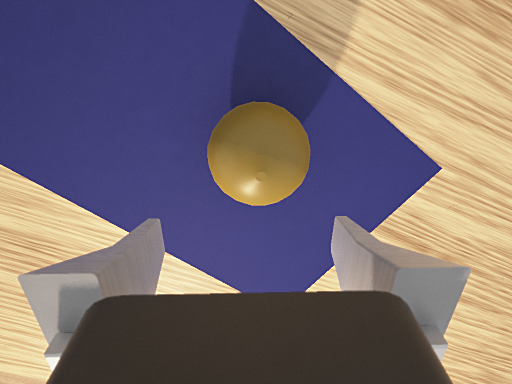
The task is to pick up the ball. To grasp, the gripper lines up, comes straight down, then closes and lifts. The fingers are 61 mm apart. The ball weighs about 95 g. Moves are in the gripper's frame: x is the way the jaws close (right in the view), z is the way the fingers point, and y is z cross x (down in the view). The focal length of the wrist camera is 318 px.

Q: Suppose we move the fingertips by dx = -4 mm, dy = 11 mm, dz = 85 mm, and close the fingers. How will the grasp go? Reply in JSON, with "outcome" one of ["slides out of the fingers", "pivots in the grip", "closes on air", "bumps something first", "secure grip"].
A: {"outcome": "bumps something first"}

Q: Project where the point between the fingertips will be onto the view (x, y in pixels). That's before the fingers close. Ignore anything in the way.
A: [241, 166]

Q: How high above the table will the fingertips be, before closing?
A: 52 mm
